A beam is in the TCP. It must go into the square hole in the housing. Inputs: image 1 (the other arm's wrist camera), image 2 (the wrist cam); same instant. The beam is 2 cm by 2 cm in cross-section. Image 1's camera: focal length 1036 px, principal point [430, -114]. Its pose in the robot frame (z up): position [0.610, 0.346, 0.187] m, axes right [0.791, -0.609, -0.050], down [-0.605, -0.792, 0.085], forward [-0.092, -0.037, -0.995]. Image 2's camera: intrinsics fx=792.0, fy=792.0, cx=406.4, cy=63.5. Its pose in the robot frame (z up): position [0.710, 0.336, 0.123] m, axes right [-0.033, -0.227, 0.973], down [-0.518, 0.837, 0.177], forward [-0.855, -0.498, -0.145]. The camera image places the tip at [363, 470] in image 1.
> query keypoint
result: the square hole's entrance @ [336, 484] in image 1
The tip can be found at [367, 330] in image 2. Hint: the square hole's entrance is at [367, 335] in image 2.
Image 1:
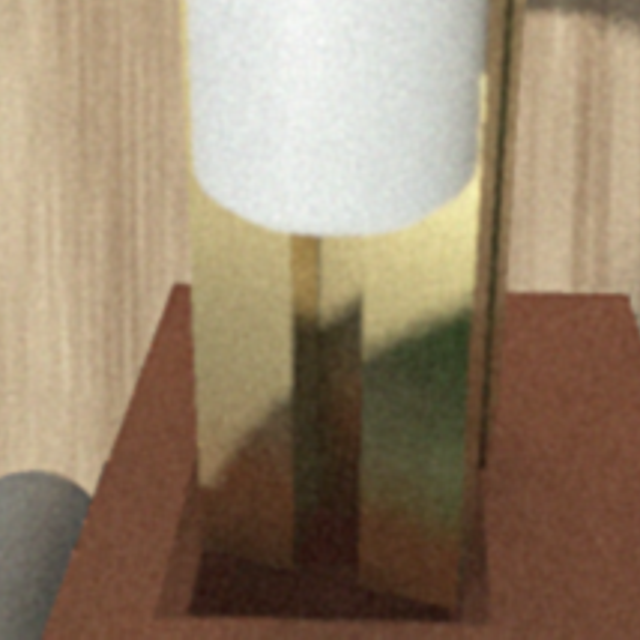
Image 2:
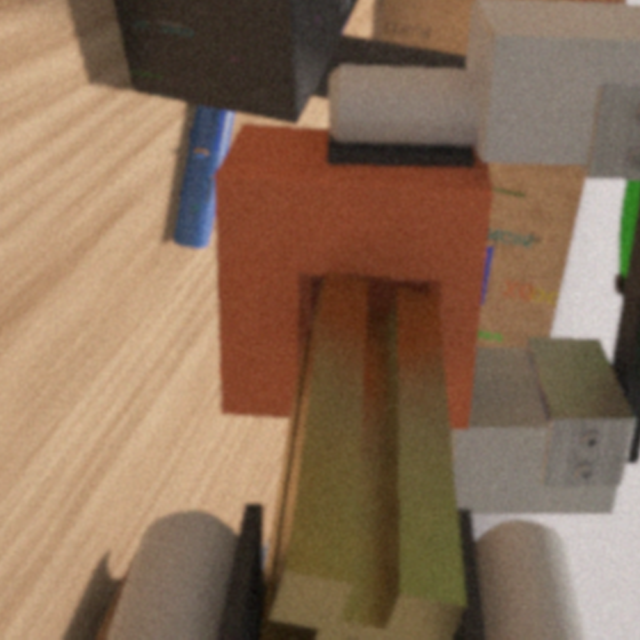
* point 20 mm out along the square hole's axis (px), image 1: [338, 280]
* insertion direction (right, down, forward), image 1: [-0.03, 0.97, 0.26]
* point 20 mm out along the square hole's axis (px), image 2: [358, 420]
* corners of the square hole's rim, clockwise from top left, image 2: [309, 281], [429, 289], [422, 386], [307, 379]
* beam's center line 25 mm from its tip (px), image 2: [362, 442]
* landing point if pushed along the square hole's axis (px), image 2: [368, 324]
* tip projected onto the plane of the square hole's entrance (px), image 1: [362, 486]

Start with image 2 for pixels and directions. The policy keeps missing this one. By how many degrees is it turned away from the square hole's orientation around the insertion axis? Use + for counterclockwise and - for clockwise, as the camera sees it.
-13°

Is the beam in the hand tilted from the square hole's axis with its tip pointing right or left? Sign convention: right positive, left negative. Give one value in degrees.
-2

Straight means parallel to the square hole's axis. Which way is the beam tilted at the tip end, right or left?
Left

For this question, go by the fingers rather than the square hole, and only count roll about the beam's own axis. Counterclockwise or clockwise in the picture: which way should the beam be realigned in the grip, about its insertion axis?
counterclockwise

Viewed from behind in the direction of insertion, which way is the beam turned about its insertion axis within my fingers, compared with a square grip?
Clockwise

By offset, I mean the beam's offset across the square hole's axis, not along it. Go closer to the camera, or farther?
Farther.

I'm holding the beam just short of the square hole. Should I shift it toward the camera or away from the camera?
I should shift it away from the camera.

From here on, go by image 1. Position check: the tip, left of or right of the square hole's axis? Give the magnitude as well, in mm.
2.2 mm right
